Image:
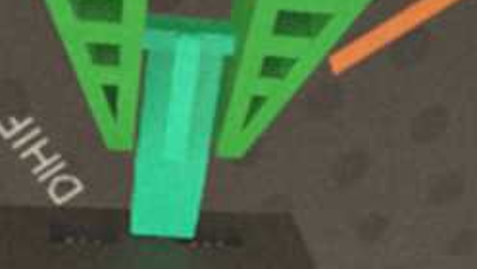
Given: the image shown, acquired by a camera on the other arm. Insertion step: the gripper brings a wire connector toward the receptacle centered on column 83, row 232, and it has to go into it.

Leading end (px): [161, 228]
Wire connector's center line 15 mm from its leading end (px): [174, 126]
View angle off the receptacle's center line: 56°
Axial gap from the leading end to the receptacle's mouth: 0.0004 m
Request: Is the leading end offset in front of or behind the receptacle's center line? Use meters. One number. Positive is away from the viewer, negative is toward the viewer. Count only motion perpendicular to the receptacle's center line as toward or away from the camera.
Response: 0.0022
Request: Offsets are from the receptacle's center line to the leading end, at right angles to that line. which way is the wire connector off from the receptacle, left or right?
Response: right
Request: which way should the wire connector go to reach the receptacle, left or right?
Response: left
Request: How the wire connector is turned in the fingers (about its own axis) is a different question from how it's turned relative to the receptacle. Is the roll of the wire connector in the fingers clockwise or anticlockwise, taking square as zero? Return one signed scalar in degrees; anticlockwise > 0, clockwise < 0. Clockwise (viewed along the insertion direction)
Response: 0
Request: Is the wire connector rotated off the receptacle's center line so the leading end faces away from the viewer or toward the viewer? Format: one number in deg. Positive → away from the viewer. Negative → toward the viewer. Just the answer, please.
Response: 0
